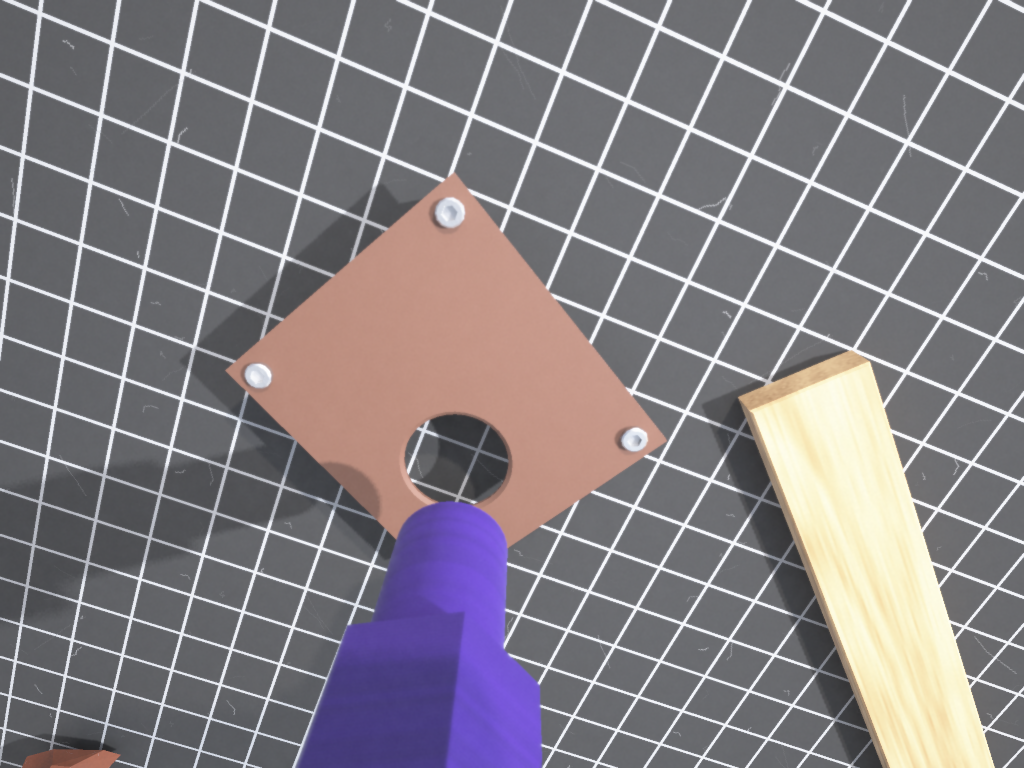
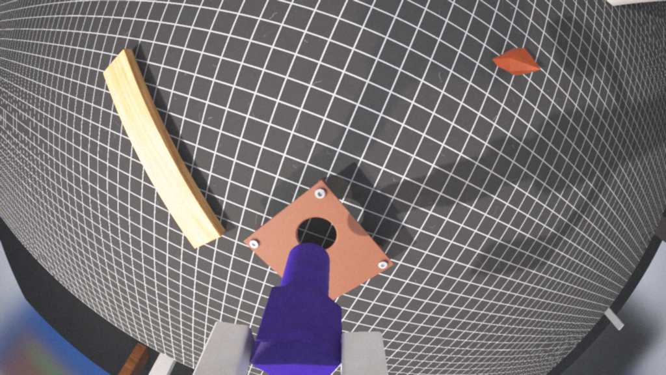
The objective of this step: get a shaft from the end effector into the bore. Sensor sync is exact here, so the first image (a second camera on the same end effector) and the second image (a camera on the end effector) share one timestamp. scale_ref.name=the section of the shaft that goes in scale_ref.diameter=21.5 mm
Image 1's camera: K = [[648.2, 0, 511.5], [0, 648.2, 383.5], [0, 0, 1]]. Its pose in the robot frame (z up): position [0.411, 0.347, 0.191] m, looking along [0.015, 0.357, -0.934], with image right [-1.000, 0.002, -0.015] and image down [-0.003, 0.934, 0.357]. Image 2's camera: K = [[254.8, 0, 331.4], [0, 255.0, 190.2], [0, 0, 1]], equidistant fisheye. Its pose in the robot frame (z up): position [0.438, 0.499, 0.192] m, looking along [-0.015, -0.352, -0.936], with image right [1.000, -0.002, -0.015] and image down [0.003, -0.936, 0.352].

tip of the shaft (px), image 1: (451, 549)
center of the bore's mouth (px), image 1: (455, 463)
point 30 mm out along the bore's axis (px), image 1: (440, 537)
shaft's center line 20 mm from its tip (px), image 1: (439, 622)
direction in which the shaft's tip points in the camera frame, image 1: [0.02, -0.36, 0.93]
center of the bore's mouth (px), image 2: (316, 235)
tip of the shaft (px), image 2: (308, 260)
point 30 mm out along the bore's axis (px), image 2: (312, 264)
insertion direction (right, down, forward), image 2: [0.01, -0.35, 0.94]
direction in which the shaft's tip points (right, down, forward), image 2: [0.01, -0.35, 0.94]
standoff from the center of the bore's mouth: 30 mm
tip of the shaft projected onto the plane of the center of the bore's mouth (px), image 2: (313, 231)
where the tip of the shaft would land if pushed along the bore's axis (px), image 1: (464, 474)
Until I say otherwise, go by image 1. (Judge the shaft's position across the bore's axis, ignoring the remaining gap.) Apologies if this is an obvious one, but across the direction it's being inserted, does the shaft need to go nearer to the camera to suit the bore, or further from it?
nearer
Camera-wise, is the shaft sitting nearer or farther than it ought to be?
farther
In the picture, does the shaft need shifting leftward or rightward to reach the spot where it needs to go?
It needs shifting leftward.
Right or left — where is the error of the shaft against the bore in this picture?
Right
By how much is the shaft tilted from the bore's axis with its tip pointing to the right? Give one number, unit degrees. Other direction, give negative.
0
